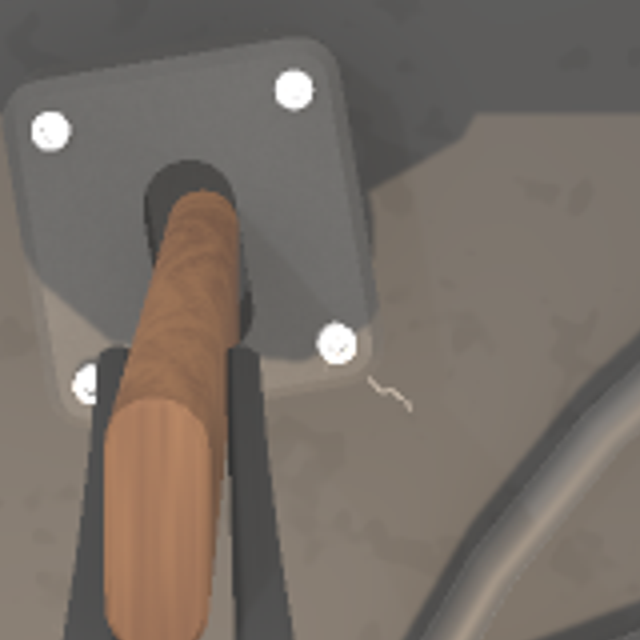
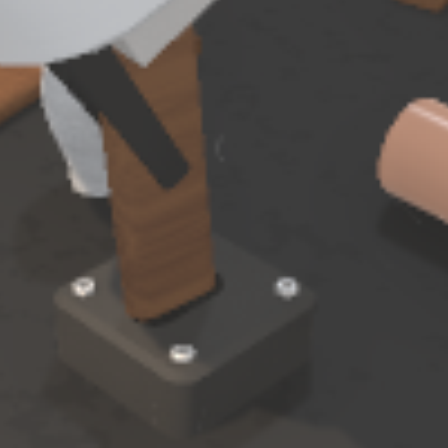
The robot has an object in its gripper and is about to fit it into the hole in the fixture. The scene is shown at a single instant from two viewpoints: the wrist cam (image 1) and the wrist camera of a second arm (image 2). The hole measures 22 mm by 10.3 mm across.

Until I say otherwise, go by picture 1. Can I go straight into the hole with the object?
Not yet. Swing the object's tail end 4° to the right and 3° toward the top of the picture, pivoting on its leading end. Twist it 10° anticlockwise, as seen from its tail end. Shift the object 1.7 mm toward the top of the picture. Then slide it straight in.
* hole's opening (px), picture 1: [198, 258]
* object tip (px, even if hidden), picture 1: [203, 276]
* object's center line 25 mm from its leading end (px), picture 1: [188, 361]
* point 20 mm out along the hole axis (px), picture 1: [200, 310]
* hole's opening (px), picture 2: [176, 296]
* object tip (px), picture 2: [170, 297]
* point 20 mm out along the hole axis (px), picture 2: [176, 209]
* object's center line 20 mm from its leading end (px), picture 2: [161, 208]
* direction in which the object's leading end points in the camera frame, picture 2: [0.08, 0.80, 0.59]
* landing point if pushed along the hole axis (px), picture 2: [170, 300]
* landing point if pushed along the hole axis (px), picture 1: [203, 274]
